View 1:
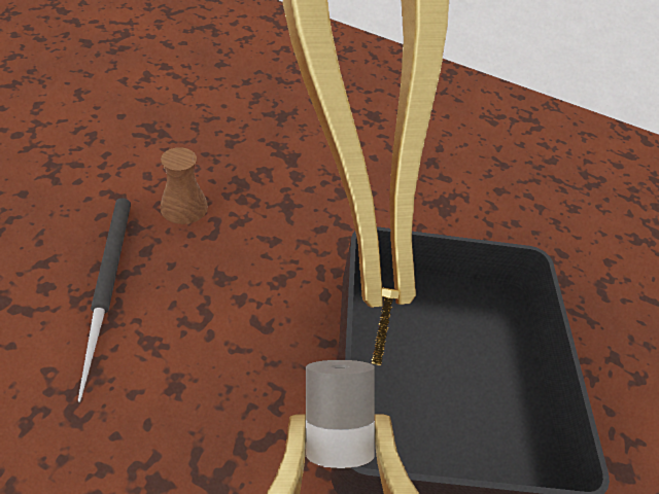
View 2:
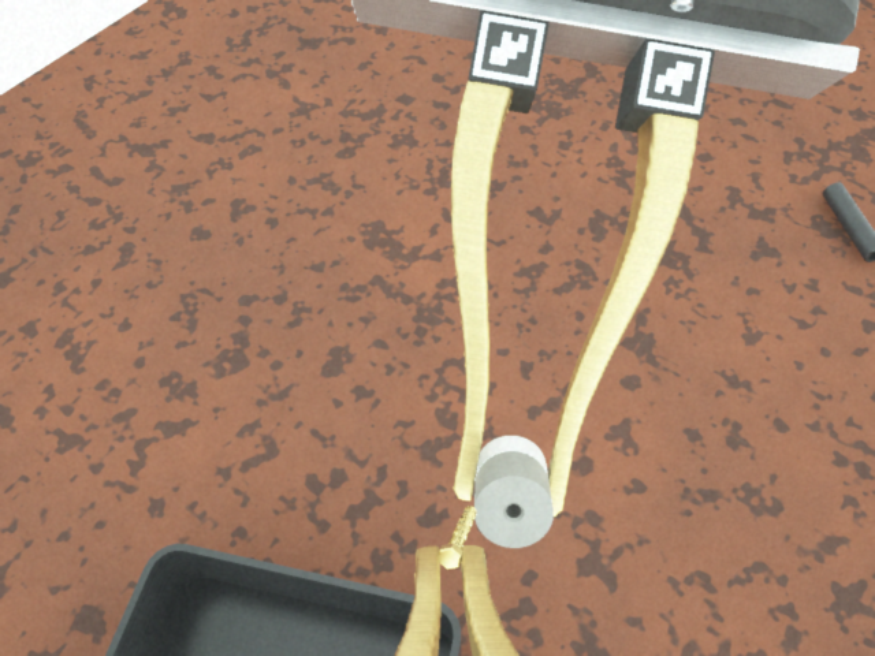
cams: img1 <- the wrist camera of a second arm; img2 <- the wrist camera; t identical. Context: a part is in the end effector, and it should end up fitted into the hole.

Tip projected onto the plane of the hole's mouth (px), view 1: (376, 365)
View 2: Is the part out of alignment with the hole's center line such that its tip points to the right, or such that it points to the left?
Right
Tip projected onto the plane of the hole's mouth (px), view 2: (470, 510)
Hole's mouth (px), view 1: (340, 366)
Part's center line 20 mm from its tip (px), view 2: (450, 557)
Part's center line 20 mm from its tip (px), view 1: (389, 292)
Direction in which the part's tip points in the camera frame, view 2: [0.26, -0.25, 0.93]
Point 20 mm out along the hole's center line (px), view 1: (340, 292)
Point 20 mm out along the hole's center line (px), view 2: (516, 559)
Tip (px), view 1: (376, 364)
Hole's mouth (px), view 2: (513, 512)
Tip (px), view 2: (470, 511)
